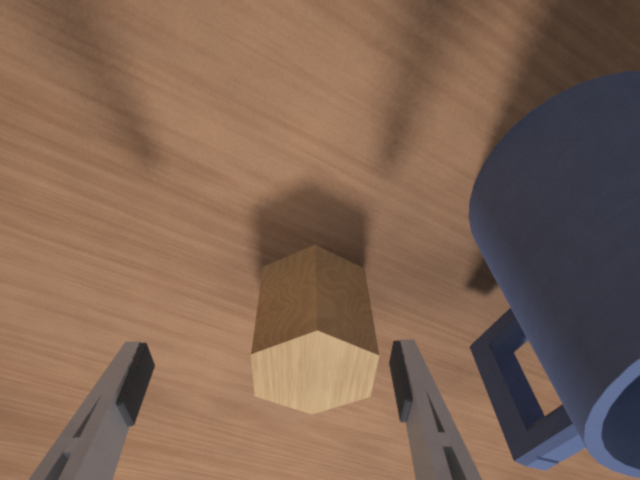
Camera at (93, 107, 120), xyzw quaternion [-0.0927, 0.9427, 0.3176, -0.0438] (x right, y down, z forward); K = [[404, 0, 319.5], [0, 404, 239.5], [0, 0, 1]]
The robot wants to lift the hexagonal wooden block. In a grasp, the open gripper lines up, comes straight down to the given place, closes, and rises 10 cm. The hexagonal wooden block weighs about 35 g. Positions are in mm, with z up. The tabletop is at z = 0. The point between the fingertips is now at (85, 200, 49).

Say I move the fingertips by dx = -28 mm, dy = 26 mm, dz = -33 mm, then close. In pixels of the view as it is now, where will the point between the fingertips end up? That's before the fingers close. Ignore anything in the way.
(339, 331)

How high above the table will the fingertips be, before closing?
16 mm

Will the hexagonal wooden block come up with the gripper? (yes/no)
yes

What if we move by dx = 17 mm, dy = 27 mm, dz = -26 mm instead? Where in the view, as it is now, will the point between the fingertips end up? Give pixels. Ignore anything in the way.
(219, 332)

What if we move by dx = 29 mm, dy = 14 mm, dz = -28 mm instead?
(188, 298)
